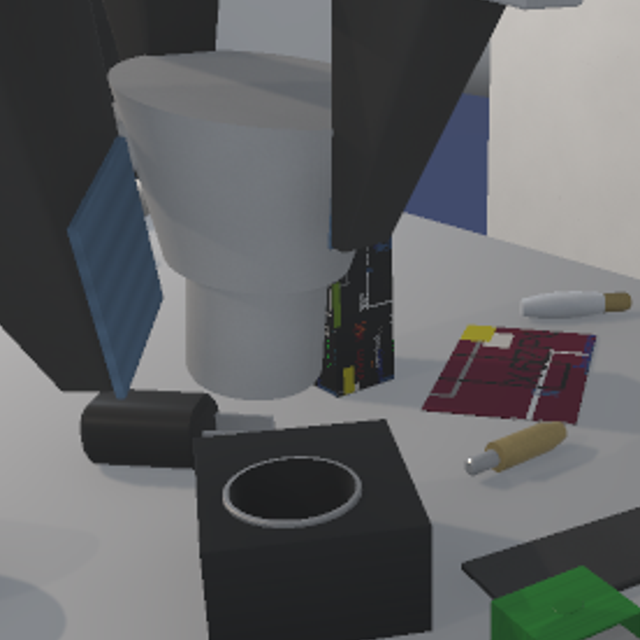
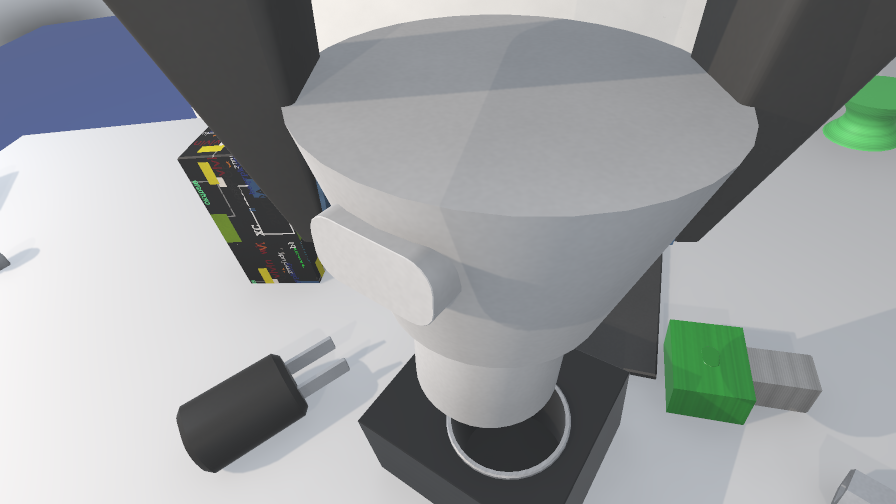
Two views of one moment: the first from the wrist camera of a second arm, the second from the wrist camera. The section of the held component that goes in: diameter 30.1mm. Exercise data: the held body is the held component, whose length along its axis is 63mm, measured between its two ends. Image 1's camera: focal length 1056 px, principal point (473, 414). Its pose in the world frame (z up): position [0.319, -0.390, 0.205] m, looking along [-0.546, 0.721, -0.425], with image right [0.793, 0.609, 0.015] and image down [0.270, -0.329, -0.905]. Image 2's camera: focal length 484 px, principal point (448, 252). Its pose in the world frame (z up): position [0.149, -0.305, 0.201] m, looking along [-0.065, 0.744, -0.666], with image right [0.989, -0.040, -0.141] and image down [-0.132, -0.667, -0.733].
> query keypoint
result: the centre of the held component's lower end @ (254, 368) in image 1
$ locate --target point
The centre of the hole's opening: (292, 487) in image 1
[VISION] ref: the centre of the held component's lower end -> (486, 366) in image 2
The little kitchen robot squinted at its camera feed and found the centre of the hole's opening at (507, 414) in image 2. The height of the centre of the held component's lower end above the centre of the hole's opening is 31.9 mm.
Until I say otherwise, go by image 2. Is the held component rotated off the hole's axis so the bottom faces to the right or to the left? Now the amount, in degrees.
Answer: 8° left
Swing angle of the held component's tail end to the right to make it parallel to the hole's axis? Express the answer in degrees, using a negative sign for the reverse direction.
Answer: -8
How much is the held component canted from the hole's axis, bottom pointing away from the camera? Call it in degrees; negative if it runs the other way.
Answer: 0
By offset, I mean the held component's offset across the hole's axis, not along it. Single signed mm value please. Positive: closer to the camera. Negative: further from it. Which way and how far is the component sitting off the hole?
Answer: 6
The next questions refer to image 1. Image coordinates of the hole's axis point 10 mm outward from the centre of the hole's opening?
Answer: (290, 450)
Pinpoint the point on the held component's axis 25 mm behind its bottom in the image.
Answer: (257, 265)
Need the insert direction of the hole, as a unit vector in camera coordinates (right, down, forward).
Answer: [-0.02, 0.90, 0.43]
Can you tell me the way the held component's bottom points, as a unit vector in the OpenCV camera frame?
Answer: [-0.13, 0.86, 0.50]
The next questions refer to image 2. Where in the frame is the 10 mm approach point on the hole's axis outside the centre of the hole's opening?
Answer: (504, 394)
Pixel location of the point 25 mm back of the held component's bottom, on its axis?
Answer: (493, 285)
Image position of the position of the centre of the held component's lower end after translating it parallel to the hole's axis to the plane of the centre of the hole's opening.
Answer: (496, 436)
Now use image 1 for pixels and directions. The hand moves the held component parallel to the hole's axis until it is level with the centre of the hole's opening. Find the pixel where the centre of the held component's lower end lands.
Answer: (264, 492)
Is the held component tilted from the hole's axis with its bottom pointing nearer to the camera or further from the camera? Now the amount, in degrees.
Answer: 6° further
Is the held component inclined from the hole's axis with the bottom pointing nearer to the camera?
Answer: No
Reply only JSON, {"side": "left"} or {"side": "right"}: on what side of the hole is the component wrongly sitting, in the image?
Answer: {"side": "left"}
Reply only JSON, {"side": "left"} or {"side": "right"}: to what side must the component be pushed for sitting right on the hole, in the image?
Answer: {"side": "right"}
